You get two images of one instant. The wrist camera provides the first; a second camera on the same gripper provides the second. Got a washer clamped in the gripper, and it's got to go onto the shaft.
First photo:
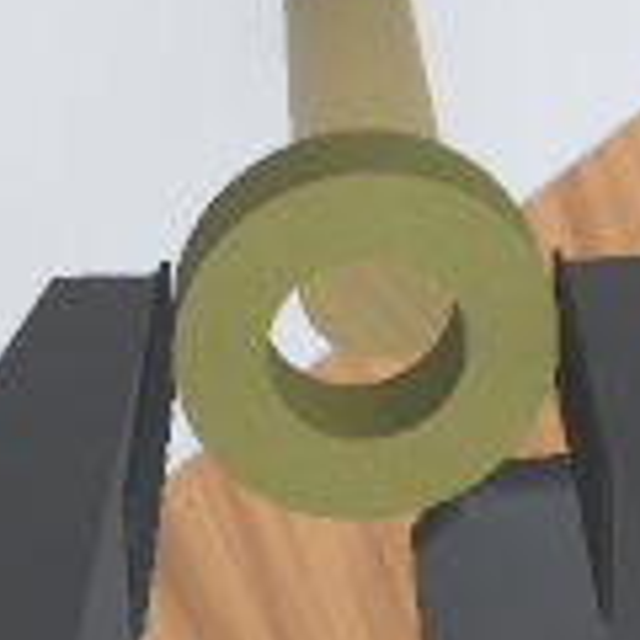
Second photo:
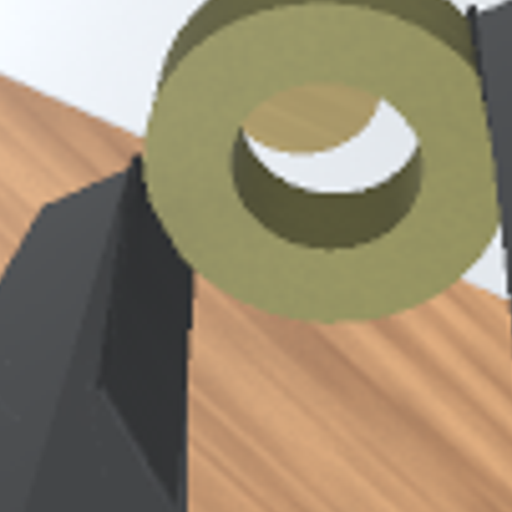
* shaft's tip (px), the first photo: (383, 283)
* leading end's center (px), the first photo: (357, 298)
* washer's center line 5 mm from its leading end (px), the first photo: (365, 335)
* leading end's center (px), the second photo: (331, 113)
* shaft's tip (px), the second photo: (301, 82)
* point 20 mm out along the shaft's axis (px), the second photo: (291, 241)
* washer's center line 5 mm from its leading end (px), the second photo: (328, 152)
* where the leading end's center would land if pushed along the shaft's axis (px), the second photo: (332, 85)
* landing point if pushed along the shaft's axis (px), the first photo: (354, 269)
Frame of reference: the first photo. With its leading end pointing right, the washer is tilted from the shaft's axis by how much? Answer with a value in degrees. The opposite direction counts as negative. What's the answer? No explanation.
-2
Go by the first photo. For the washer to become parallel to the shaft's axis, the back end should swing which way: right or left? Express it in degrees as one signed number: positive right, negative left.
-2
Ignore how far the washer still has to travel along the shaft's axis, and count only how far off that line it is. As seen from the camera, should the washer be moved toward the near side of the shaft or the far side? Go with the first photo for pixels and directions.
far
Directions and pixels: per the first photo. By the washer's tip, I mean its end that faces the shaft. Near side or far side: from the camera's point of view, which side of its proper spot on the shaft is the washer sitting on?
Near side
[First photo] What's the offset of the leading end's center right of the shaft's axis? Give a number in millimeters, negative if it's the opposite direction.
-2
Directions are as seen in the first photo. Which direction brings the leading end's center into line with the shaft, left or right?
right
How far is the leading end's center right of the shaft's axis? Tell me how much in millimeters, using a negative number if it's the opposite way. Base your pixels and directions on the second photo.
2
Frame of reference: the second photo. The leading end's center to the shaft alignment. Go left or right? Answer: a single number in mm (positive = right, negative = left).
-2
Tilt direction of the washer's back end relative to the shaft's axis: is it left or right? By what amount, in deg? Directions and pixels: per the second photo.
left, 2°
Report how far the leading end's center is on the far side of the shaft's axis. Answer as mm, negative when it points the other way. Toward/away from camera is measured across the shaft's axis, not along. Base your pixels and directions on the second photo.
0
